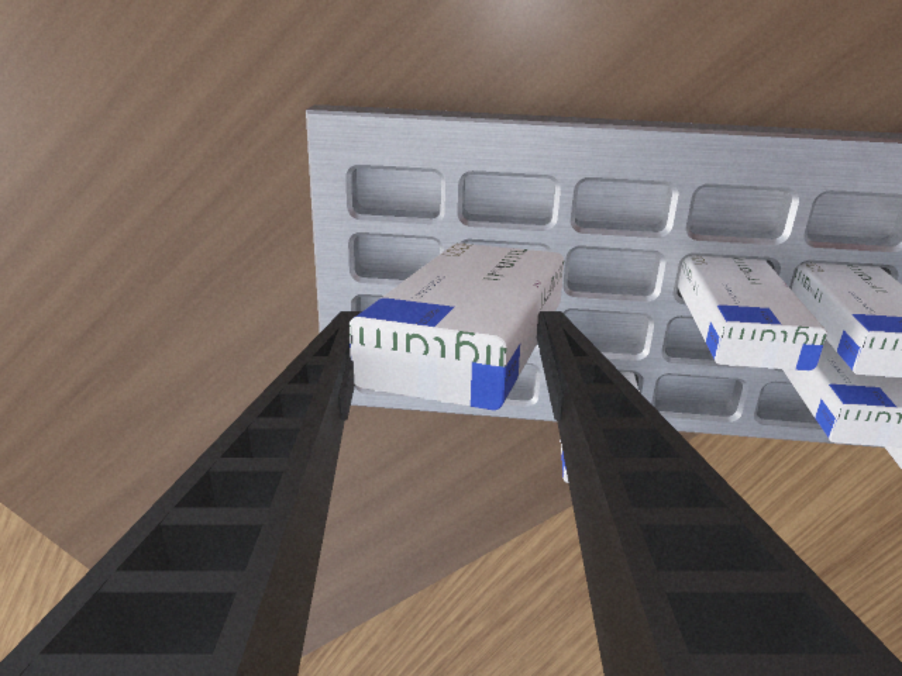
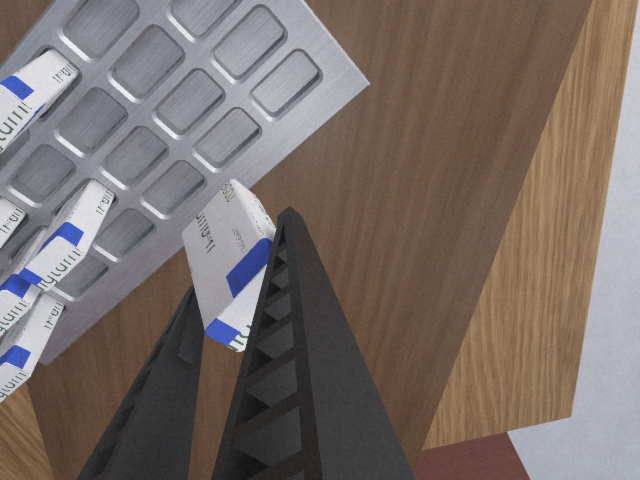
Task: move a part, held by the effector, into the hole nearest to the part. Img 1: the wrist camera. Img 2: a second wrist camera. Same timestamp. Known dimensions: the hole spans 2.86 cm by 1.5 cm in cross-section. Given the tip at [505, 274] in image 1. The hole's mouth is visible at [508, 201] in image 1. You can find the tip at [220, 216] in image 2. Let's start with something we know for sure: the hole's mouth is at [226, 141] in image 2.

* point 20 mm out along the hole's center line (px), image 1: [506, 220]
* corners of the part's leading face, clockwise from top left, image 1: [451, 241], [565, 253], [560, 307], [450, 294]
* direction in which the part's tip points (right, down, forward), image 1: [0.31, -0.35, 0.88]
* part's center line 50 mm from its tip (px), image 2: [253, 298]
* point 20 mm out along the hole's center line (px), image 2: [224, 159]
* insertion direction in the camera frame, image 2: [-0.12, -0.55, 0.83]
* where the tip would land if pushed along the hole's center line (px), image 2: [227, 143]
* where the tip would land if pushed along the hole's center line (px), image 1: [510, 198]

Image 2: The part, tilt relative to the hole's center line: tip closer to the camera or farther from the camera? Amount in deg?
farther, 7 degrees

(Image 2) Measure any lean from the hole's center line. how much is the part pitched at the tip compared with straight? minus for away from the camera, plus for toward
-7°

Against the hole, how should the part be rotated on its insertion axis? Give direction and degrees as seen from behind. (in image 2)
Clockwise 2°

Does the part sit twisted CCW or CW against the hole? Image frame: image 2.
It sits twisted 2° CCW.

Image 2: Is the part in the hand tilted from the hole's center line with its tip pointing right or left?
left

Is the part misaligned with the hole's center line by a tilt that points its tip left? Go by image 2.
yes

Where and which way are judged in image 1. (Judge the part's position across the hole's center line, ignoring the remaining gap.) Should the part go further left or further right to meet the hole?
left

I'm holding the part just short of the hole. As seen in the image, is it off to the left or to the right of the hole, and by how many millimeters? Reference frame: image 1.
To the right, 0.7 mm
